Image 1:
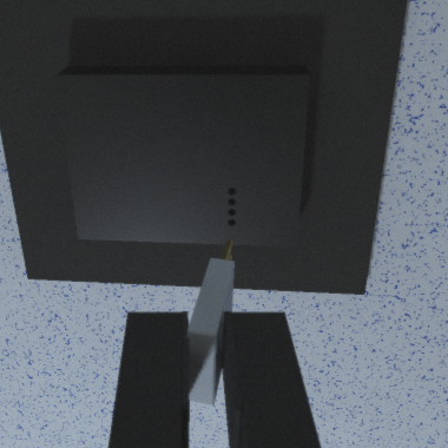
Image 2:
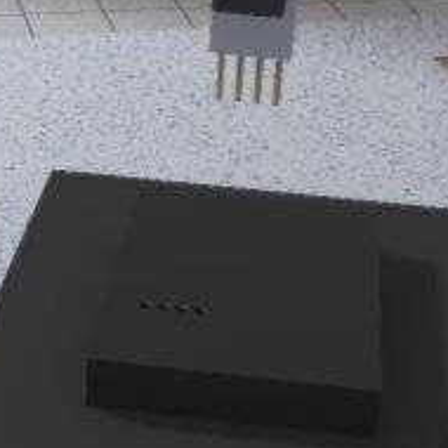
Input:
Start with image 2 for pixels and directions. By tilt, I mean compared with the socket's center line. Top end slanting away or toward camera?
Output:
away
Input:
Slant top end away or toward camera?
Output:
toward
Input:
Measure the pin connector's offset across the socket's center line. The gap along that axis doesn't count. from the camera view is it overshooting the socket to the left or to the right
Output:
to the right
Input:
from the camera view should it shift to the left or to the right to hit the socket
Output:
to the left
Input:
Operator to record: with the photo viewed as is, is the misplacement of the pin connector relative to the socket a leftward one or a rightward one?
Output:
Rightward
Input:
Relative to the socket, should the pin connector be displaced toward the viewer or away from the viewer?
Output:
Away from the viewer
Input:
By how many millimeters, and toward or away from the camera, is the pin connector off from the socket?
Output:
0.9 mm toward the camera.
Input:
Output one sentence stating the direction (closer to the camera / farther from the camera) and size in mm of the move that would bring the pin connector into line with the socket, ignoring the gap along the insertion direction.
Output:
Move it 0.9 mm farther from the camera.
